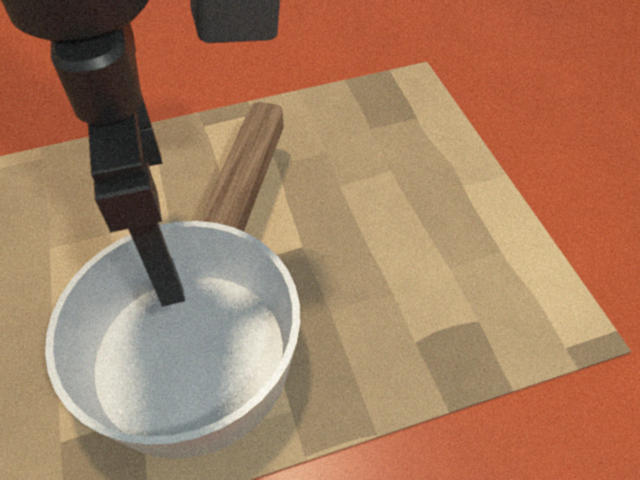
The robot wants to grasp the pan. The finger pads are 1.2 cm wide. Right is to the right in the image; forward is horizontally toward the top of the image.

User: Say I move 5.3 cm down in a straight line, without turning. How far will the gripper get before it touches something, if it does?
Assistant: About 4.4 cm
